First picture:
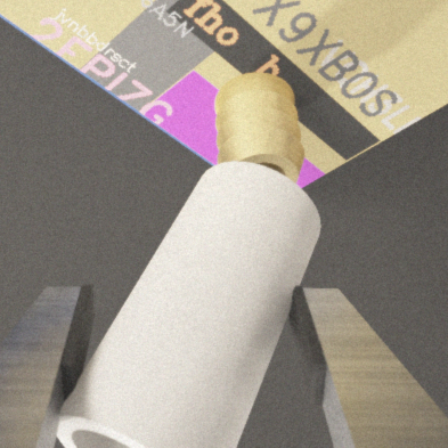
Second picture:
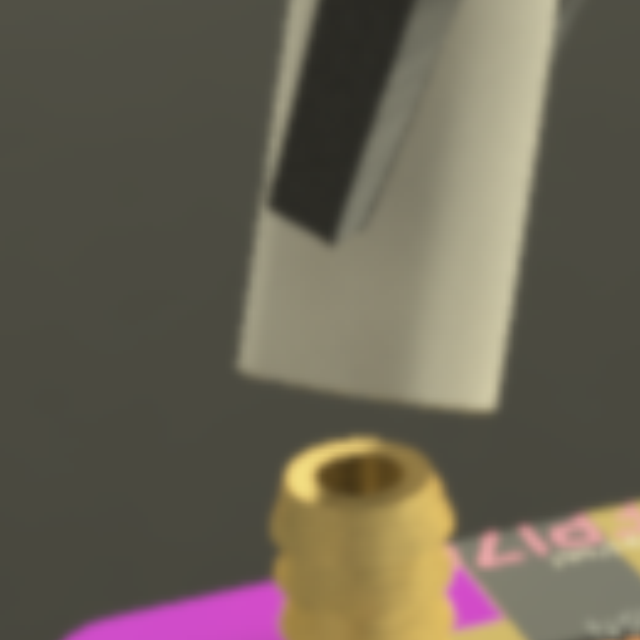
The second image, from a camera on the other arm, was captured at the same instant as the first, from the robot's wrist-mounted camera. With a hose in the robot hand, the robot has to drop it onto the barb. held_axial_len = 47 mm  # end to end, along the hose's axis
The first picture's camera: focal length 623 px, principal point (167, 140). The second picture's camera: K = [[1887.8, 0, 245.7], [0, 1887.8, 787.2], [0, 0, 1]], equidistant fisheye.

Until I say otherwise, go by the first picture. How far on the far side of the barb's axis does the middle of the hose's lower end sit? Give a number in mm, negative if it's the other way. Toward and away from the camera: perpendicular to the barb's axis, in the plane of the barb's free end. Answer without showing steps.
-1

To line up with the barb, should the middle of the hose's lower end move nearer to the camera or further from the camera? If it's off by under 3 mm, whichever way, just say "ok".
ok

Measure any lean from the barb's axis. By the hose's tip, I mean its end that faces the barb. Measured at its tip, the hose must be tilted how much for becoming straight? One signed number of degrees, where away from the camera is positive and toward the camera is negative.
-5°
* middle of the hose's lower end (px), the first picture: (257, 209)
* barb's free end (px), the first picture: (262, 177)
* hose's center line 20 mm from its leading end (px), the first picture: (212, 300)
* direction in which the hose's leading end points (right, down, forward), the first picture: [0.44, -0.63, 0.64]
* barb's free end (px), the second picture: (359, 474)
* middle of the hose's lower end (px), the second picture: (366, 389)
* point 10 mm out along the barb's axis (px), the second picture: (353, 371)
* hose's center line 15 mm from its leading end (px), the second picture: (392, 219)
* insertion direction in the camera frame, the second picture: [0.07, 0.79, 0.61]
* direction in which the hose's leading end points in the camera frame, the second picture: [-0.14, 0.95, 0.27]
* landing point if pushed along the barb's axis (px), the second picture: (369, 466)
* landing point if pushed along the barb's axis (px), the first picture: (254, 176)
